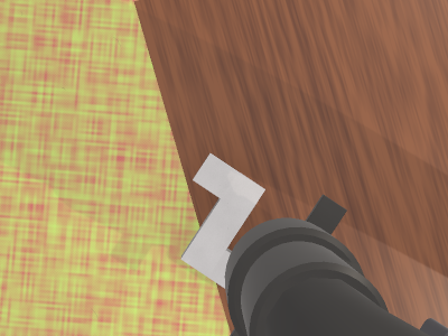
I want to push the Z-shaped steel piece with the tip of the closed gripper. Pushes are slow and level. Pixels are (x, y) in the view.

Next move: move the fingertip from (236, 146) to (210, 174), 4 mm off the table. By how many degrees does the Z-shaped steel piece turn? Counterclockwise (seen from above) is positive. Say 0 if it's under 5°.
12
